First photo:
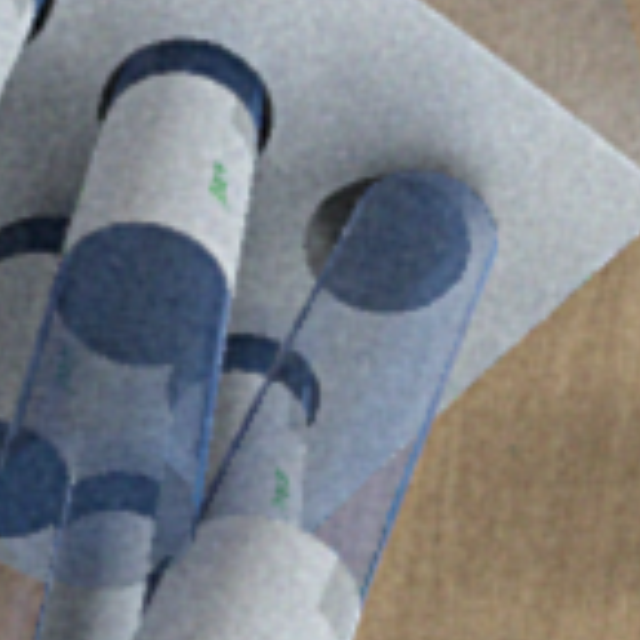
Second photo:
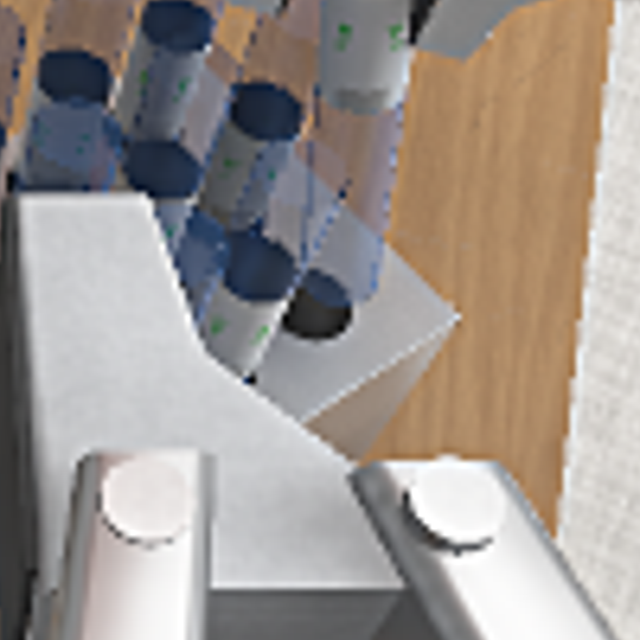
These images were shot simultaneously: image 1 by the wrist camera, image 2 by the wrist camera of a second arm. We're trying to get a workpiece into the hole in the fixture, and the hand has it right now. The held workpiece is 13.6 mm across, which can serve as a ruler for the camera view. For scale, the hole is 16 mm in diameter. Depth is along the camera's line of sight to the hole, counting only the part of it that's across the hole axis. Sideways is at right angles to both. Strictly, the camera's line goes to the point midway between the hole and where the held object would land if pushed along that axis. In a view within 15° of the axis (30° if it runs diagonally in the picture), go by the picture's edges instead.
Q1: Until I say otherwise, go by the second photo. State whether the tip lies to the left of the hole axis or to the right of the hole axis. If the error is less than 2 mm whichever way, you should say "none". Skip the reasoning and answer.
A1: Right
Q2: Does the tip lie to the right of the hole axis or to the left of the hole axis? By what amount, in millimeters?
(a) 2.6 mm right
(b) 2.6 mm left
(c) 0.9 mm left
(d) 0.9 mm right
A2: a
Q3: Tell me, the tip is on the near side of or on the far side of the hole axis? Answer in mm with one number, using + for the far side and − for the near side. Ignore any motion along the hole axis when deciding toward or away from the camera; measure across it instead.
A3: 5.2
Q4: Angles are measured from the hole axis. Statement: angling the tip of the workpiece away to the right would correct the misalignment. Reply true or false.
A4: false
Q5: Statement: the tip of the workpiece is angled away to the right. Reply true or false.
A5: true
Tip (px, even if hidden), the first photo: [428, 228]
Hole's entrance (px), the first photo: [386, 246]
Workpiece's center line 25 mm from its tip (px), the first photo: [358, 380]
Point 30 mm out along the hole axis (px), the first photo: [382, 441]
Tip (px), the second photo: [338, 279]
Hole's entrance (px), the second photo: [308, 303]
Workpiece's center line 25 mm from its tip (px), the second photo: [348, 189]
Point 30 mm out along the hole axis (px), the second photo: [361, 205]
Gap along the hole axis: 3.5 mm
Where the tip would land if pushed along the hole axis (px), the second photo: [332, 290]
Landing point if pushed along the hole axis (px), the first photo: [428, 209]
